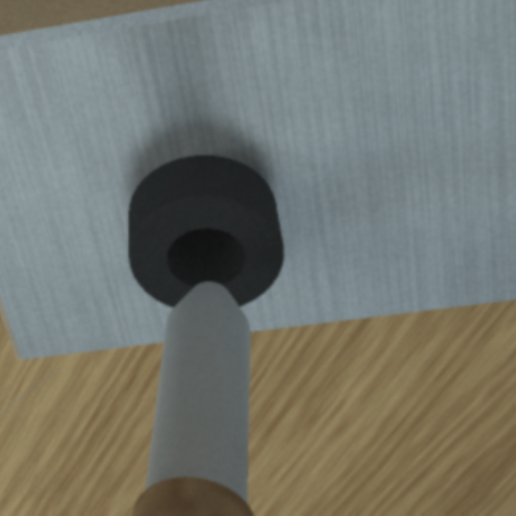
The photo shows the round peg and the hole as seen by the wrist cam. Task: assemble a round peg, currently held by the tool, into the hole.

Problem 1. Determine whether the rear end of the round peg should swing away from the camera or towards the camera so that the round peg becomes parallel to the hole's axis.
away

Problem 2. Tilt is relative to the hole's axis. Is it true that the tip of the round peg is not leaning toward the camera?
Yes

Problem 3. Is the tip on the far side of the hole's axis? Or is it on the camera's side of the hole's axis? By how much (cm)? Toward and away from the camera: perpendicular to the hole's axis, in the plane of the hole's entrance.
0.00 cm

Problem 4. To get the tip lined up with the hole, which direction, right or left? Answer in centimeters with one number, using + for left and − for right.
0.01

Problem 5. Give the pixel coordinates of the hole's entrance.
(206, 258)

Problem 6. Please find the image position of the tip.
(210, 298)

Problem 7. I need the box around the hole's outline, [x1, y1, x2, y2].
[166, 228, 245, 287]

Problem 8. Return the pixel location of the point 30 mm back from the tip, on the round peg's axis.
(198, 462)

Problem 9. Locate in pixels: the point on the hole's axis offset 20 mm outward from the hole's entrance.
(215, 363)

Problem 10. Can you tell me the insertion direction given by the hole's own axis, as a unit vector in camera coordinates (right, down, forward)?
[0.06, -0.52, 0.85]

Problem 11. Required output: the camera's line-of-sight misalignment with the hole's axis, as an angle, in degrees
42°

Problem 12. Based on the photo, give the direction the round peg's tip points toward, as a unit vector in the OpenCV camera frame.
[0.17, -0.42, 0.89]

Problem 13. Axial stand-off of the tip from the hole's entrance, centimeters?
0.82 cm

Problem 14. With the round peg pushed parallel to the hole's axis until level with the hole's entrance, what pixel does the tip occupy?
(206, 258)

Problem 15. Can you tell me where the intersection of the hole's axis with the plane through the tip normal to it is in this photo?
(209, 298)

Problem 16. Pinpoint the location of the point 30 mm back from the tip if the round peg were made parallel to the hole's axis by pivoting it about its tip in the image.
(226, 484)

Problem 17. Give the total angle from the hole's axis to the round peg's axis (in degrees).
9°
